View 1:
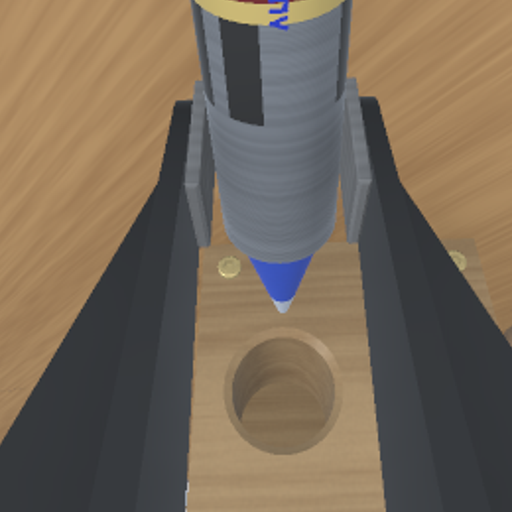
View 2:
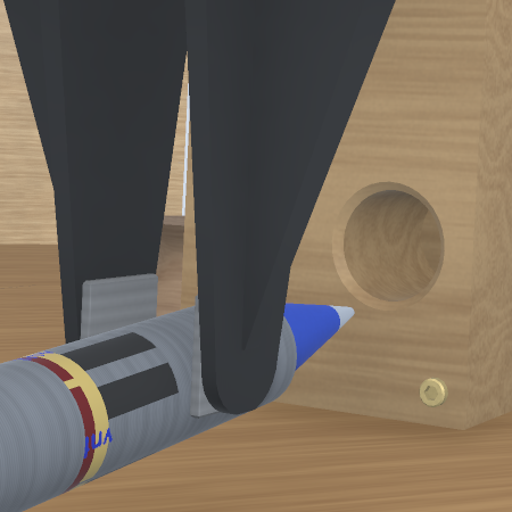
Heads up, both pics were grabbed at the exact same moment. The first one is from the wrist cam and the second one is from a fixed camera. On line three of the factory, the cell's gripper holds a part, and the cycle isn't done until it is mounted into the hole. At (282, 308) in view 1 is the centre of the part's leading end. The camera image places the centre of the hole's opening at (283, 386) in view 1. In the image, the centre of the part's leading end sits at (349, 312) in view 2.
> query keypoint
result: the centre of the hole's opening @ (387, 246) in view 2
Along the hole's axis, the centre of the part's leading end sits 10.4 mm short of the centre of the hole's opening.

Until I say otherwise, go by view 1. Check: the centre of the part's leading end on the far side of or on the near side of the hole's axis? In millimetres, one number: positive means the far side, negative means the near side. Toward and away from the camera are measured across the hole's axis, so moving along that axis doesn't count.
9.8
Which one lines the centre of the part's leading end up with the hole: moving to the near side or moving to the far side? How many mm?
Near side, 9.8 mm
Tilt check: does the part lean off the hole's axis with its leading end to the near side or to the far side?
Near side
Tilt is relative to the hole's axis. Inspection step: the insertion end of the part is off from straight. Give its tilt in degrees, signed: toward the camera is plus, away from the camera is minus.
5°
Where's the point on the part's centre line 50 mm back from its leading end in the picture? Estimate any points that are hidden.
(275, 95)
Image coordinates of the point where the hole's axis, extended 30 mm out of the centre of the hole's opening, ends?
(284, 321)
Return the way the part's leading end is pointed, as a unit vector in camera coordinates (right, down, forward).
[0.02, 0.72, 0.69]
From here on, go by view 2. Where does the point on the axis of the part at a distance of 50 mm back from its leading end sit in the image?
(141, 388)
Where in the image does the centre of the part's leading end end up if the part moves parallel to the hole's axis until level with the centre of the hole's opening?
(383, 305)
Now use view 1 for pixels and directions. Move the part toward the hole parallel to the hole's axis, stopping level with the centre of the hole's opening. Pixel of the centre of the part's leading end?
(282, 331)
